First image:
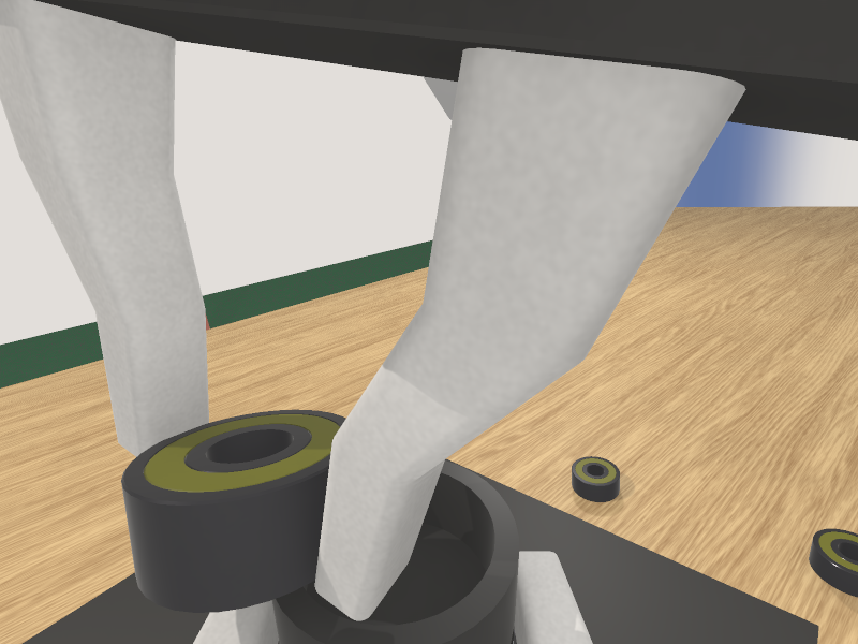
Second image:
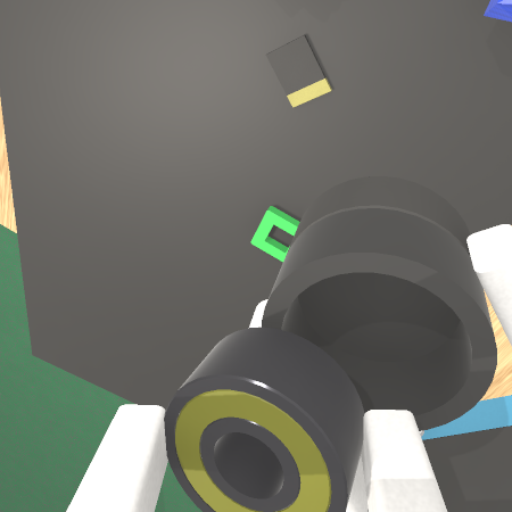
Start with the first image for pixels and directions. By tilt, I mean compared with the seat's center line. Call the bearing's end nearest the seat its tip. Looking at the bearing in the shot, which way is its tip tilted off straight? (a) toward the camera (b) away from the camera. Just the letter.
a
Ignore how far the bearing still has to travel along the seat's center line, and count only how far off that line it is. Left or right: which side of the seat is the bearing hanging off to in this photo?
left
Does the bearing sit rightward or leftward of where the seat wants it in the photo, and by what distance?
Leftward, 20.9 mm
